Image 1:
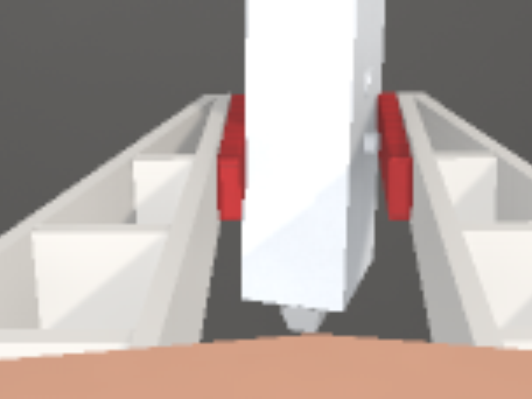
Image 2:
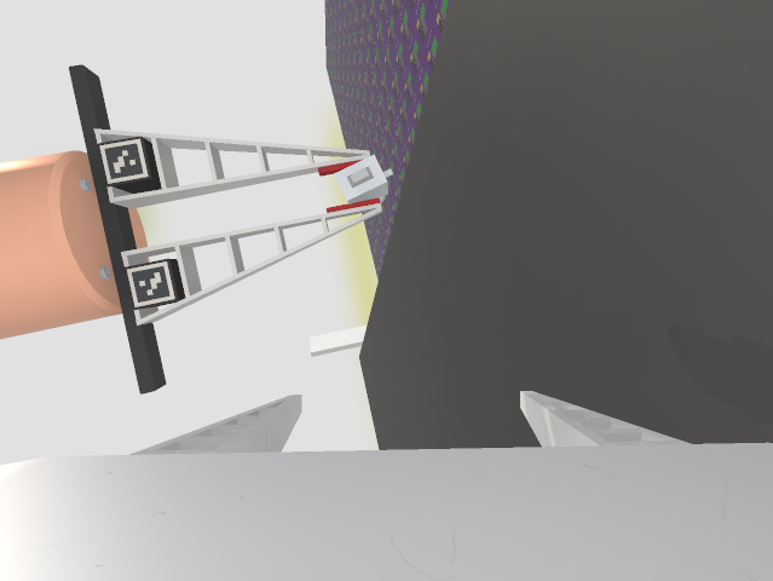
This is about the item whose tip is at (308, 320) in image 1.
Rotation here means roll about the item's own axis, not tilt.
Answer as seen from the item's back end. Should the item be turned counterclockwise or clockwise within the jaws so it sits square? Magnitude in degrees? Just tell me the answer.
13.8° counterclockwise
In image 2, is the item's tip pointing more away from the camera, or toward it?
toward
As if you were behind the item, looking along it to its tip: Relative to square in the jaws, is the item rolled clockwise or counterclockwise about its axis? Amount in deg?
13.8° clockwise
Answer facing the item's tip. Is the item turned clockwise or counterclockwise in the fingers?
counterclockwise
